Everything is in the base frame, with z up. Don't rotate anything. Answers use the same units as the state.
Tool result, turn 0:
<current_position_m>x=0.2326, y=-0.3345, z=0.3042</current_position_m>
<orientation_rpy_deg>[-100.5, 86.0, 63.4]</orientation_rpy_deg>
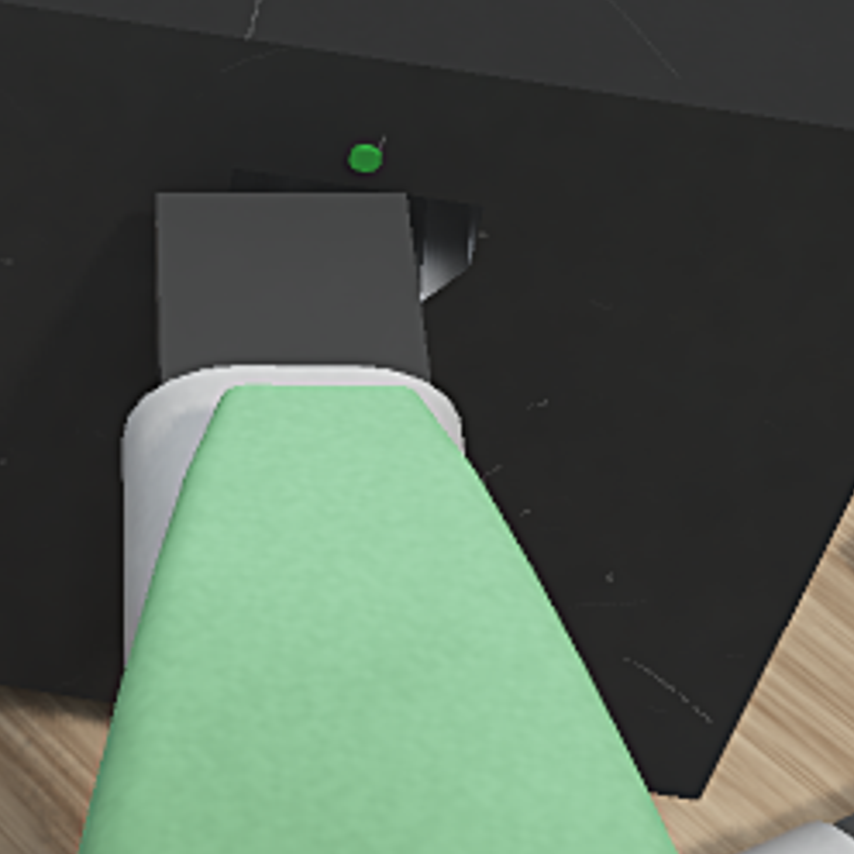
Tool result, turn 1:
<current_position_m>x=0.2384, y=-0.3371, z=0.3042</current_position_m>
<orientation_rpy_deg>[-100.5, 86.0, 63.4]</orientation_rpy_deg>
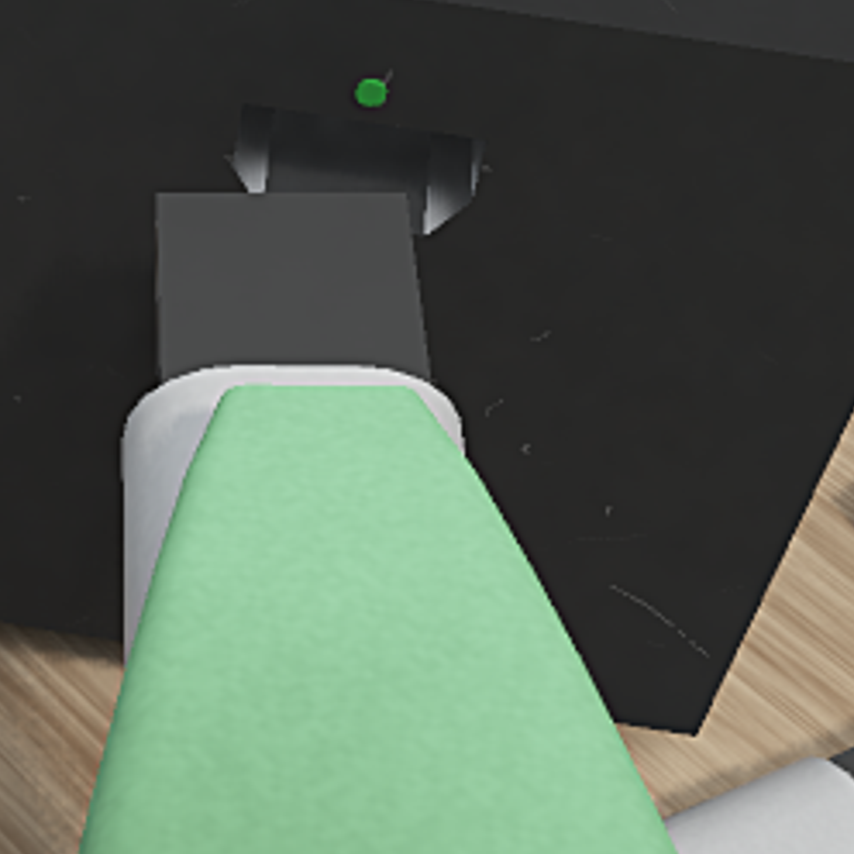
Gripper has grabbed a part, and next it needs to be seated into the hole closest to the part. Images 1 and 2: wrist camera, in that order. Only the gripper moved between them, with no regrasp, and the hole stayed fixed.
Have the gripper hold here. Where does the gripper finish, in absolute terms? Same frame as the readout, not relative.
x=0.2384, y=-0.3371, z=0.3042
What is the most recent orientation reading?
[-100.5, 86.0, 63.4]
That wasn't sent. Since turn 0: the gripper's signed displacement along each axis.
x=0.0058, y=-0.0026, z=0.0000
